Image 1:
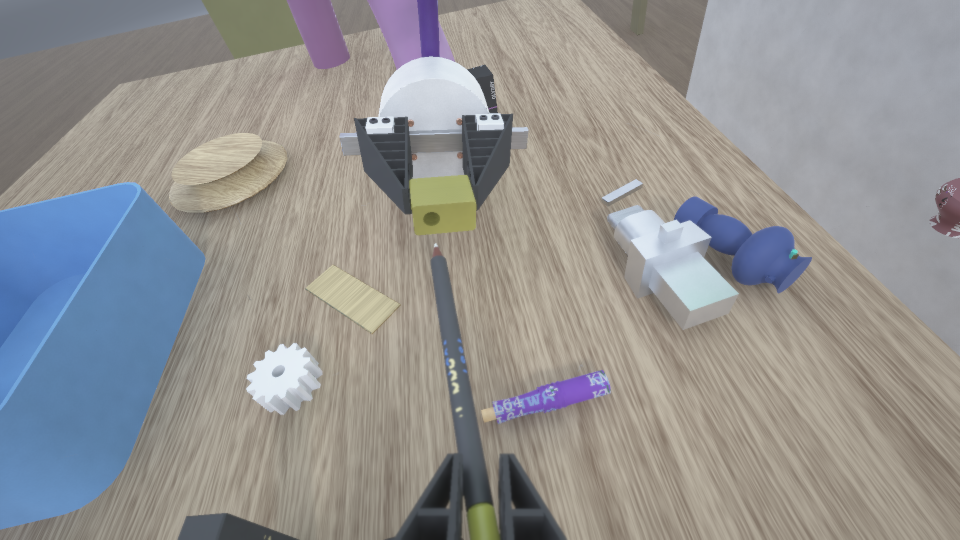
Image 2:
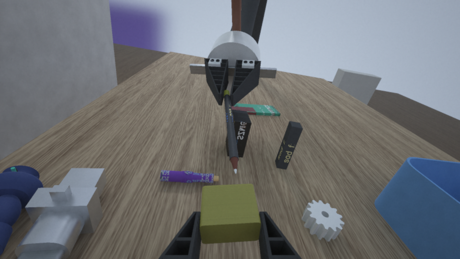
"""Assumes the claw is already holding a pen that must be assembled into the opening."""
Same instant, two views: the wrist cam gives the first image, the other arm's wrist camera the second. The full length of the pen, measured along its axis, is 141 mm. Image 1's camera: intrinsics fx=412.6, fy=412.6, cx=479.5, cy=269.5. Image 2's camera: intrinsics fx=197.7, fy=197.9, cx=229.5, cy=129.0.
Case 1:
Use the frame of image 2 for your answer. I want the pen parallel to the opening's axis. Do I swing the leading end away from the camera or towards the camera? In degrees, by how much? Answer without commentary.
Towards, 4°
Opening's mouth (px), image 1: [431, 219]
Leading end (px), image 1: [435, 243]
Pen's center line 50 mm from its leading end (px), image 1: [447, 312]
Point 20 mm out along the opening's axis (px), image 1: [435, 241]
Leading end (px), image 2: [235, 173]
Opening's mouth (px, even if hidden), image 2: [238, 192]
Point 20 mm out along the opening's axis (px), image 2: [235, 172]
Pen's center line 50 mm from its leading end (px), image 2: [231, 133]
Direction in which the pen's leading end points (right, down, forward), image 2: [0.07, 0.60, -0.79]
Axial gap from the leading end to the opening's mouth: 19.8 mm
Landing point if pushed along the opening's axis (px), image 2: [238, 194]
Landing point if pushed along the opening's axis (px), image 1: [432, 221]

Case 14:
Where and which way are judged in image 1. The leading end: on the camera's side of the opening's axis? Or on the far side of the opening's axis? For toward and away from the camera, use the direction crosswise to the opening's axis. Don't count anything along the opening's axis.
Far side

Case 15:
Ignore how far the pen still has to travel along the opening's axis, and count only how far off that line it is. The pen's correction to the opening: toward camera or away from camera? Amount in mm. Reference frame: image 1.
Toward camera, 1.5 mm.
